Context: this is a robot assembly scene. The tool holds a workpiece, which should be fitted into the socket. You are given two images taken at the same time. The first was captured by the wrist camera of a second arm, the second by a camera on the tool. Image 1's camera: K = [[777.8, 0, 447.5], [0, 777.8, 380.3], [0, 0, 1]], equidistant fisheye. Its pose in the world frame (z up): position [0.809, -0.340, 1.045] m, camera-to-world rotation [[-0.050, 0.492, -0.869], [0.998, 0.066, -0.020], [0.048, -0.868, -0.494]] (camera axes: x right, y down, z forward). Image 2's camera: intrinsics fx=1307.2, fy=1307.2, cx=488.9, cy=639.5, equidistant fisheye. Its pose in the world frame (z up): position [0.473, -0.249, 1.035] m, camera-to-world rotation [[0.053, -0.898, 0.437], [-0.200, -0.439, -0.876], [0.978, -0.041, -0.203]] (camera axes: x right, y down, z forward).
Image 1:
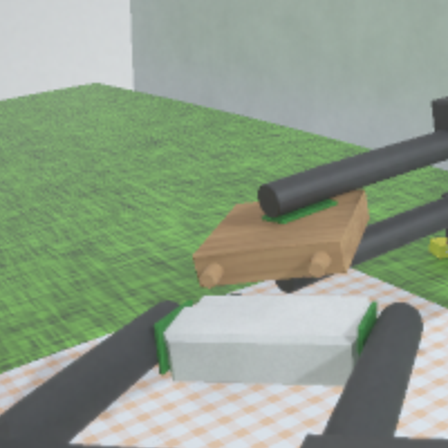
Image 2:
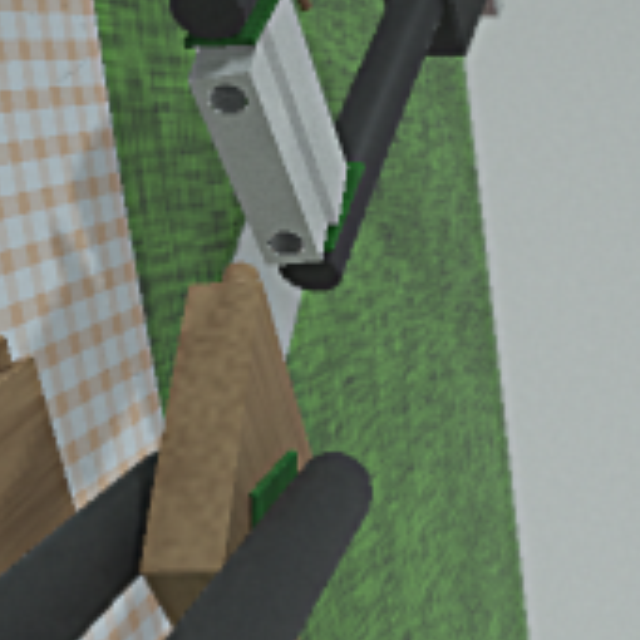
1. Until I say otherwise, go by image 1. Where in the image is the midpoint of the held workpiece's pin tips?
(260, 275)

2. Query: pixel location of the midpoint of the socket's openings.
(285, 313)

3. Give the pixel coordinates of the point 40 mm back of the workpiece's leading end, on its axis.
(291, 226)

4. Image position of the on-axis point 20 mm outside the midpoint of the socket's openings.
(302, 283)

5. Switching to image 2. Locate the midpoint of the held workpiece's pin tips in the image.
(262, 341)

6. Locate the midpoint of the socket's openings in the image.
(258, 175)

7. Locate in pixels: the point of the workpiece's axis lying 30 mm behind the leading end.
(242, 496)

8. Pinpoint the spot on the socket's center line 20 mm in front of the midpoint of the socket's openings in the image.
(239, 263)

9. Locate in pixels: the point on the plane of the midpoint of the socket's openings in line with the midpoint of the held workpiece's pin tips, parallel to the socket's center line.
(283, 231)

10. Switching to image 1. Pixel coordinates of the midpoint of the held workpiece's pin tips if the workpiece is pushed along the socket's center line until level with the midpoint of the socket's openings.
(236, 311)

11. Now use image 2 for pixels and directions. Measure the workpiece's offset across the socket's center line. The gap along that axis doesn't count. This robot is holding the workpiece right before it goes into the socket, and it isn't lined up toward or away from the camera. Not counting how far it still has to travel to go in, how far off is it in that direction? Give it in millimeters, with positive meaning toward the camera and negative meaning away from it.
-12.2 mm

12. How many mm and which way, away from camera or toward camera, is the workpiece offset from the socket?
12.2 mm away from the camera.

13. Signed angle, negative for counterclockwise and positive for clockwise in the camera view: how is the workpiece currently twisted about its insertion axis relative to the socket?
6°

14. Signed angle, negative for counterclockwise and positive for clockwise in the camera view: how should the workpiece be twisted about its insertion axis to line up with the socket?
-6°
